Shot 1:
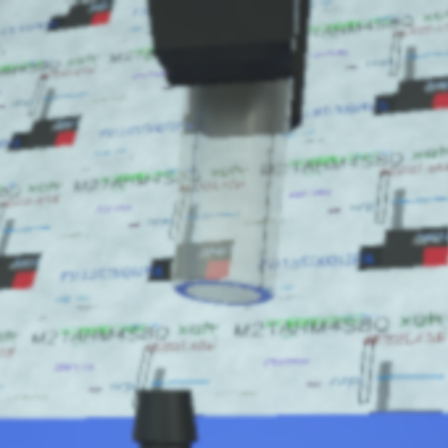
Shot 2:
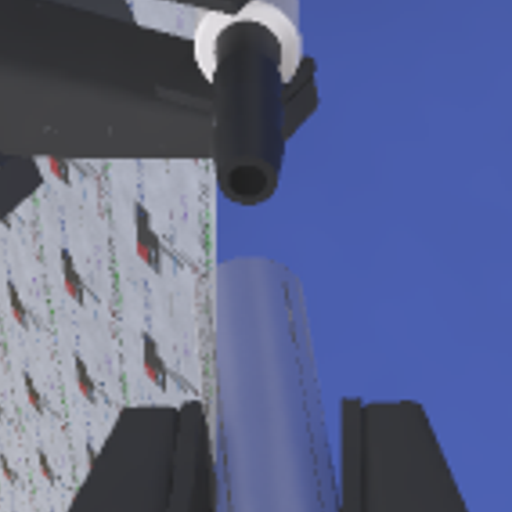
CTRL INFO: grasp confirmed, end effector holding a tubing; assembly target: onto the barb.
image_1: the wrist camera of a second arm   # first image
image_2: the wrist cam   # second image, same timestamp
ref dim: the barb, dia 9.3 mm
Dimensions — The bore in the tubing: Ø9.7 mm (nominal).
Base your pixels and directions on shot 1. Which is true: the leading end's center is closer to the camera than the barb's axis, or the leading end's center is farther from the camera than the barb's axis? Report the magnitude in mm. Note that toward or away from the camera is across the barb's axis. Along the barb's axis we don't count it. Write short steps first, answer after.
Shot 1: leading end at [223, 293], barb at [164, 389]
Shot 2: leading end at [248, 296], barb at [247, 181]
Let g be the gap along the axis, d the offset away from shot 1's camera, and s the offset to the right in shot 1
s ≈ 7.6 mm
In shot 1 it looks 11.7 mm out along the axis: 1.0 g - 0.03 d = 11.7
In shot 2 it looks 0.1 mm across the axis (right is positive): 0.96 d + 0.26 s = 0.1
Solving: g = 11.6 mm, d = -2.0 mm
Final answer: Closer, 2.0 mm
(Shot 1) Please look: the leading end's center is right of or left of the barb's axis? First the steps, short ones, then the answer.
Leading end at [223, 293], barb at [164, 389]
Gap along the axis ≈ 11.7 mm
Pushed straight on, it lands at [222, 389]
Its miss has a component of 57.7 px right
Scale that way ≈ 7.57 px/mm
Offset = 57.7 / 7.57 = 7.6 mm
Final answer: Right
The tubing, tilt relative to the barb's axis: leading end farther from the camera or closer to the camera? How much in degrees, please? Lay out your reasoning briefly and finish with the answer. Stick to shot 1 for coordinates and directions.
Leading end at [223, 293]
20 mm back along its center line: [235, 122]
If it were straight, that would be at [224, 116]
The difference has a component of 4.7 px farther from the camera
At about 2.94 px/mm, that's 4.7 / 2.94 = 1.6 mm
Its back end leans asin(1.6 / 20) = 5° that way, so its leading end points closer to the camera
Final answer: Closer, 5°
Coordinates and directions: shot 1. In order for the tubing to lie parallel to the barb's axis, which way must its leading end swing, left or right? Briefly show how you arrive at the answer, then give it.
Leading end at [223, 293]
20 mm back along its center line: [235, 122]
If it were straight, that would be at [224, 116]
The difference has a component of 11.1 px right
At about 8.19 px/mm, that's 11.1 / 8.19 = 1.4 mm
Its back end leans asin(1.4 / 20) = 4° that way, so its leading end points left
Final answer: Right
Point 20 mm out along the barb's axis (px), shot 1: [163, 224]
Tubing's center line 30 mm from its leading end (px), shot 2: [275, 502]
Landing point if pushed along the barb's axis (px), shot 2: [248, 232]
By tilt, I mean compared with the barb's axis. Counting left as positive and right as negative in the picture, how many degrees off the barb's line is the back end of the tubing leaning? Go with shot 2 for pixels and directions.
-5°
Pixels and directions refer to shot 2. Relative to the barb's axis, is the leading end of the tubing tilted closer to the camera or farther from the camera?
Closer
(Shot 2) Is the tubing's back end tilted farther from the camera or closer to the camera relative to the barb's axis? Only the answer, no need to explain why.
Farther
